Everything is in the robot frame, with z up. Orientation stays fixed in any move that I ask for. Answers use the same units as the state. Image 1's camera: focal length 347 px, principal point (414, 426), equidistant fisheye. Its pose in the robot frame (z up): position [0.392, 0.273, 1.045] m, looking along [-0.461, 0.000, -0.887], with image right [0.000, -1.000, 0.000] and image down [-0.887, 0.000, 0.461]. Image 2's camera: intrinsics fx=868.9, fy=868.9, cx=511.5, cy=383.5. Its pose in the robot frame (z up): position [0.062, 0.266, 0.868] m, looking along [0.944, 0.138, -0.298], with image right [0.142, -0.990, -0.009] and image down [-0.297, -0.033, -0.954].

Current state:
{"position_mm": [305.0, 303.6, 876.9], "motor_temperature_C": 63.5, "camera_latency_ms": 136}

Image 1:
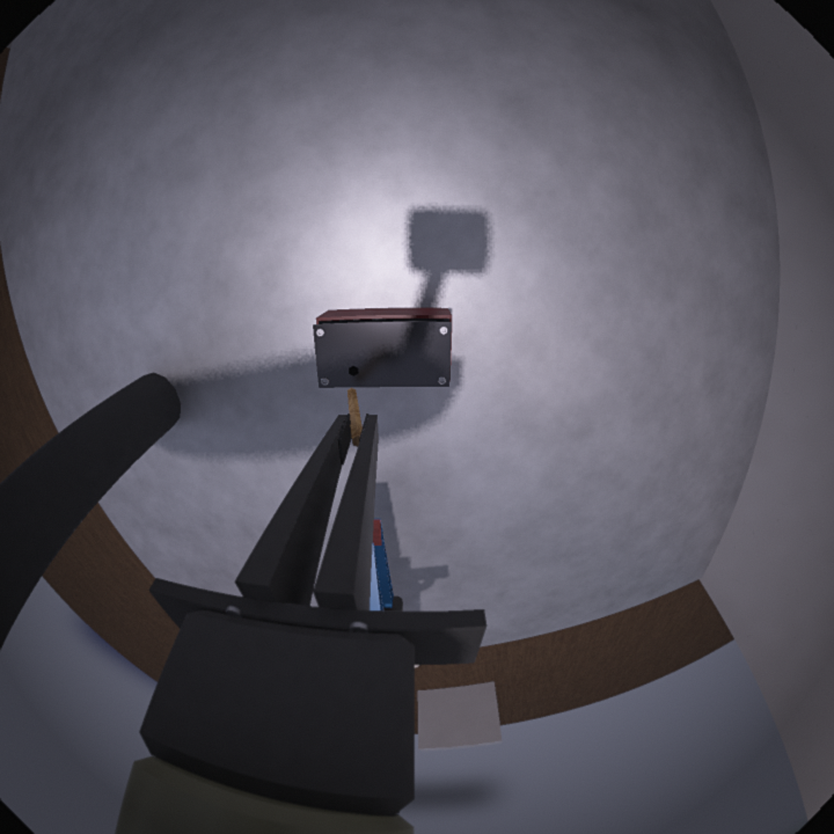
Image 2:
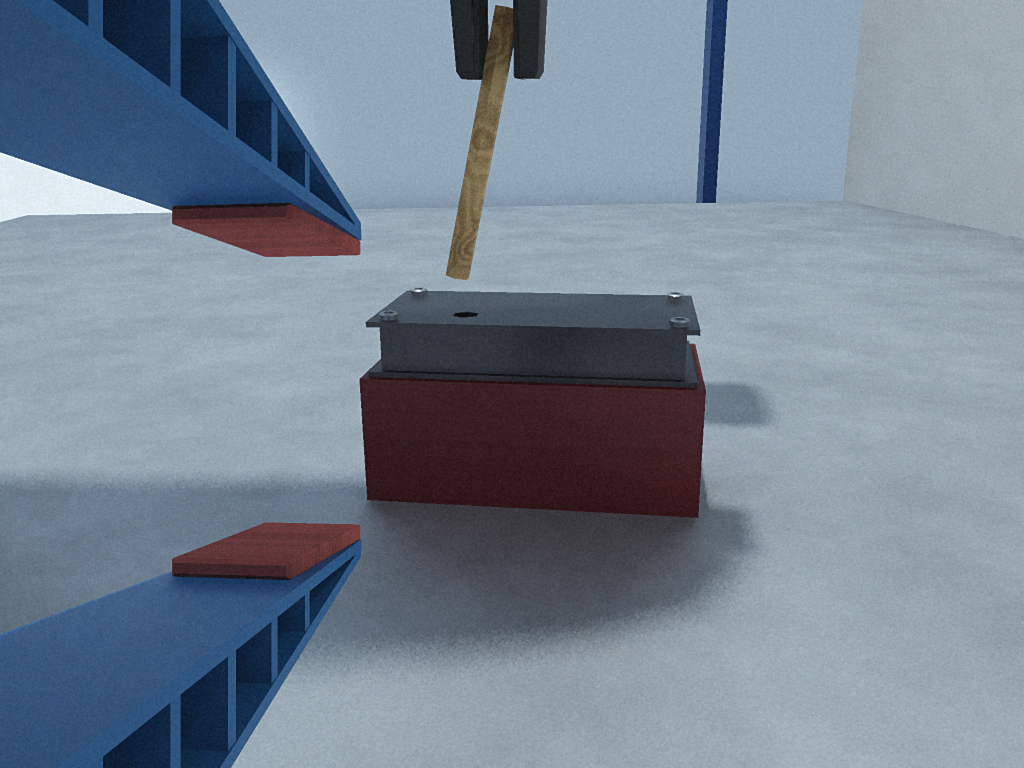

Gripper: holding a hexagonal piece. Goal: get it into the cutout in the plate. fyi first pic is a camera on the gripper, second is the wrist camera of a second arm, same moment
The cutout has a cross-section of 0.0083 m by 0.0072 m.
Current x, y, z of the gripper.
[305.0, 303.6, 876.9]
